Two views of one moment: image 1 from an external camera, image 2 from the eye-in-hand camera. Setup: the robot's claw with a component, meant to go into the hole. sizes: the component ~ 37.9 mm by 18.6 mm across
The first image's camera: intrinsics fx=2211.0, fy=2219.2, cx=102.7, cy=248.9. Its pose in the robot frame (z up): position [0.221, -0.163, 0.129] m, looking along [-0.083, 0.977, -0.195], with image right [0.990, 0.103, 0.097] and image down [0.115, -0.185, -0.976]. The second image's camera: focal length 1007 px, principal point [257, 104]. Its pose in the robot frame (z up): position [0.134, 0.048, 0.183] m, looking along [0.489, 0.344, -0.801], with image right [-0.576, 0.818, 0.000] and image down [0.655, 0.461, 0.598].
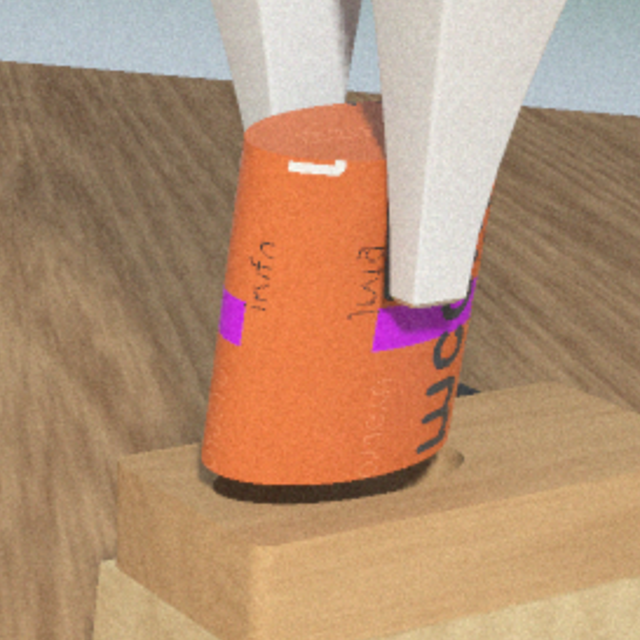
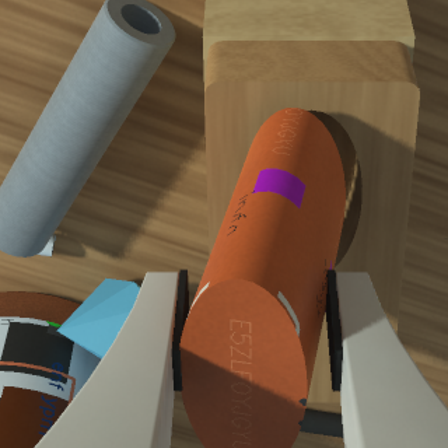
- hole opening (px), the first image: [340, 471]
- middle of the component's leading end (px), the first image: [327, 444]
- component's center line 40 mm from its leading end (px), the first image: [371, 166]
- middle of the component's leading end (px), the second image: [293, 198]
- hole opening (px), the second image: [308, 200]
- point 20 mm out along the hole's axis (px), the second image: [313, 270]
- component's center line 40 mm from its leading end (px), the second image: [249, 357]
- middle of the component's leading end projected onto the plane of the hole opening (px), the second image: [292, 180]
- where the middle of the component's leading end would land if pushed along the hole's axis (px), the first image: [325, 483]

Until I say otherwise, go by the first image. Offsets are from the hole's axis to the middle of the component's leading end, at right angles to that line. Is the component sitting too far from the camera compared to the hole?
No

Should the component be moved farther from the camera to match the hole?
Yes

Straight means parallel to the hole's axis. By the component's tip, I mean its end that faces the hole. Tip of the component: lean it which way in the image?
Right

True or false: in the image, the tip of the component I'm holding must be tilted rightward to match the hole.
True

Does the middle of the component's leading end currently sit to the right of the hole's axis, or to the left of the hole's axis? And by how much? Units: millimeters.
left, 2 mm

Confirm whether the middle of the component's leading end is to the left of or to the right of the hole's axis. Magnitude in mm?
left, 2 mm

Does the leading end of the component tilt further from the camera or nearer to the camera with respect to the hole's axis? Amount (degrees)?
further, 9°

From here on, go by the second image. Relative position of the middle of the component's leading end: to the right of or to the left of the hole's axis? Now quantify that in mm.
left, 3 mm

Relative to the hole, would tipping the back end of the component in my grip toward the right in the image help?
Yes
